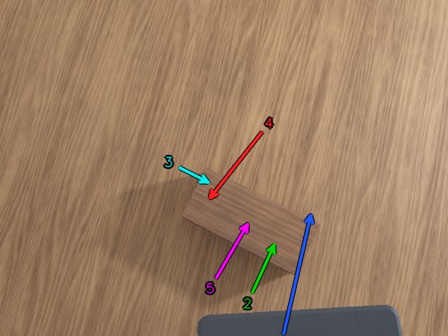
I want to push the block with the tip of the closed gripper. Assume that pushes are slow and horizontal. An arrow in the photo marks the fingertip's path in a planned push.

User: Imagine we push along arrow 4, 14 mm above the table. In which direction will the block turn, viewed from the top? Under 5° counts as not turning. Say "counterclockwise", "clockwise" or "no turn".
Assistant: counterclockwise
